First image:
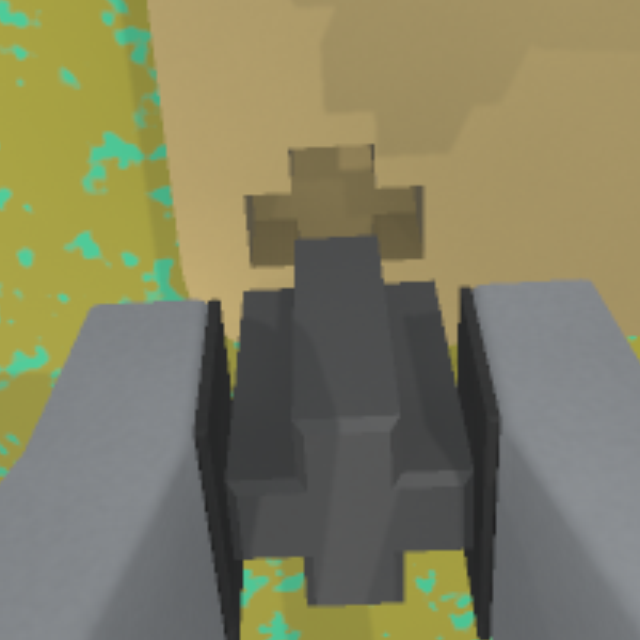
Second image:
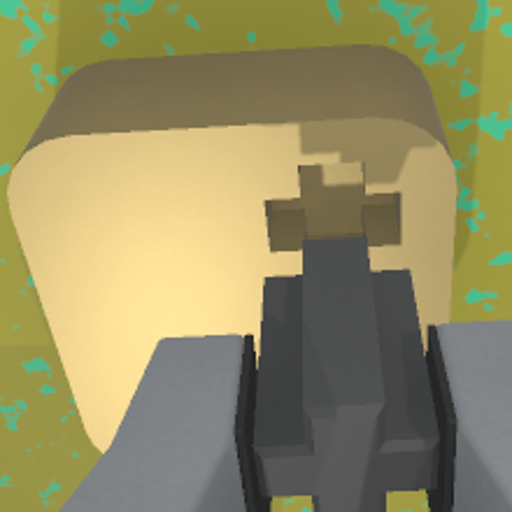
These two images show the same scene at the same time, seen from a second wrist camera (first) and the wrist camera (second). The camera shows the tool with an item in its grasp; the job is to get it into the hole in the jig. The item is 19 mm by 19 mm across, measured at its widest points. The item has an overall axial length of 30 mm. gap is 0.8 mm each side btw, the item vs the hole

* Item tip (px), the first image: (340, 315)
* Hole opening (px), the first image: (335, 227)
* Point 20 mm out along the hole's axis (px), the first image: (340, 321)
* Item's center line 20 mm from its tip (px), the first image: (347, 440)
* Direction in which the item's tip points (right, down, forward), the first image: [0.00, -0.46, 0.89]
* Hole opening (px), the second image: (334, 223)
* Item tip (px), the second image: (337, 293)
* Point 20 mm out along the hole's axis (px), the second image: (338, 306)
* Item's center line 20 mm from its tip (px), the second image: (343, 402)
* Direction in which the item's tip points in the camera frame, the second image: [-0.01, -0.61, 0.79]
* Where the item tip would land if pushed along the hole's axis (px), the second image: (333, 219)
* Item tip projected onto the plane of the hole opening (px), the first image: (335, 232)
